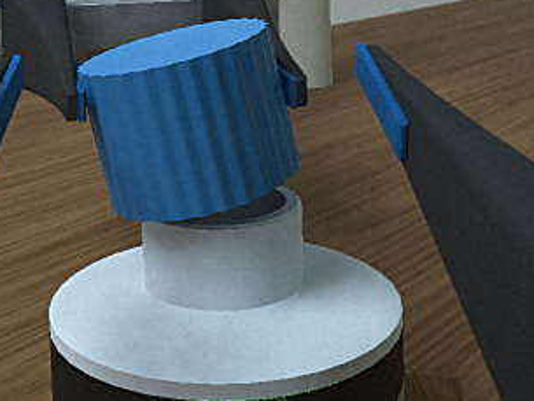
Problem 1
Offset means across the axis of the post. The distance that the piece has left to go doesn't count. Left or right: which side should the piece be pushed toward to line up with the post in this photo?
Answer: right
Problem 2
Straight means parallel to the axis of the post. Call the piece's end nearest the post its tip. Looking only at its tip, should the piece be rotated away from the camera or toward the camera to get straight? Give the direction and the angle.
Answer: Toward the camera, 2°
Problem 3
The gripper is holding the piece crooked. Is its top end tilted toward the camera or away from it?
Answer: toward
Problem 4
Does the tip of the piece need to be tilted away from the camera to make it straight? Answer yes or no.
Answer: no
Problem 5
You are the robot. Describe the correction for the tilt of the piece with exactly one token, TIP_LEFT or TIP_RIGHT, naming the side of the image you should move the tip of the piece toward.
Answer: TIP_LEFT
